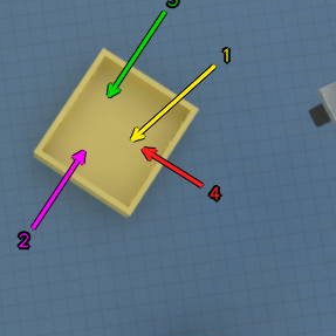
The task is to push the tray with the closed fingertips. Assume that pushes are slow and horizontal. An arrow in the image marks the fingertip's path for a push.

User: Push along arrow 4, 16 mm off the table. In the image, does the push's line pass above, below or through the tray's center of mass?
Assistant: Through it

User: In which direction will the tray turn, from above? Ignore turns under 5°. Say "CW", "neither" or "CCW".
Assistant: neither
